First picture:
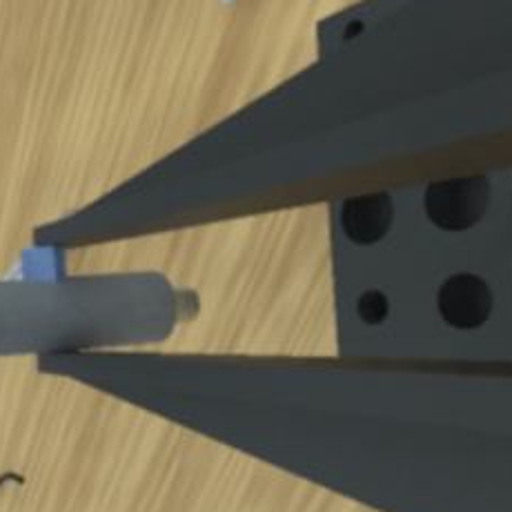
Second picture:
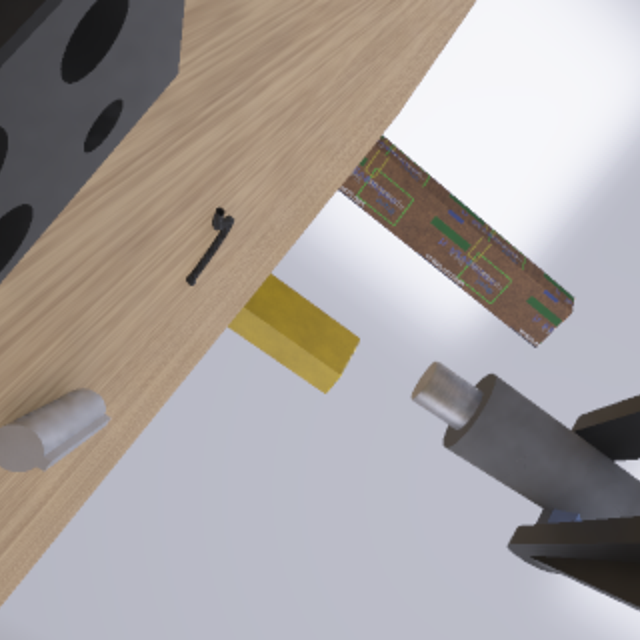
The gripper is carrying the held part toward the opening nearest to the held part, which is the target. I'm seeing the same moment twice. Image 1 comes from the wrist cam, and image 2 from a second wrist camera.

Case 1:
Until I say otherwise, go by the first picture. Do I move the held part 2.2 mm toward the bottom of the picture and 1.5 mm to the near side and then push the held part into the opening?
Not yet. Tilt the held part's back end 2° toward the top of the picture, pivoting on its tip. Then make that move, and push it straight in.

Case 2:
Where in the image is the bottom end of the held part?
[188, 304]

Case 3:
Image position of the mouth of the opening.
[372, 307]

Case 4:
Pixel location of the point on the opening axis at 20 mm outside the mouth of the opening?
[324, 308]

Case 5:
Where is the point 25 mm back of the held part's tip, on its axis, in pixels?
[105, 310]

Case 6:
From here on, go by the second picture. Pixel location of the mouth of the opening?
[103, 126]

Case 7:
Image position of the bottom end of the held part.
[423, 380]

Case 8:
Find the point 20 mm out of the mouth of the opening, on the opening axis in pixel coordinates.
[213, 207]

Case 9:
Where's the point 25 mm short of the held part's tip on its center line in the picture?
[524, 447]

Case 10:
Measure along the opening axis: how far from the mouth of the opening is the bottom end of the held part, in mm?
67.1 mm

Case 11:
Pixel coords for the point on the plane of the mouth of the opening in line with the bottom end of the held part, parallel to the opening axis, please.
[95, 139]

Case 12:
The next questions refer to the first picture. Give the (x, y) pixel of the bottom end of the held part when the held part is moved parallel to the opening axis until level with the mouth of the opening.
[367, 299]

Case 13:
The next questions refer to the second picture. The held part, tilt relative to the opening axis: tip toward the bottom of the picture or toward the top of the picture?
Down

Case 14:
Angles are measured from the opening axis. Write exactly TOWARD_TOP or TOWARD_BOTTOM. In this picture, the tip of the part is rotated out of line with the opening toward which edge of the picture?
TOWARD_BOTTOM
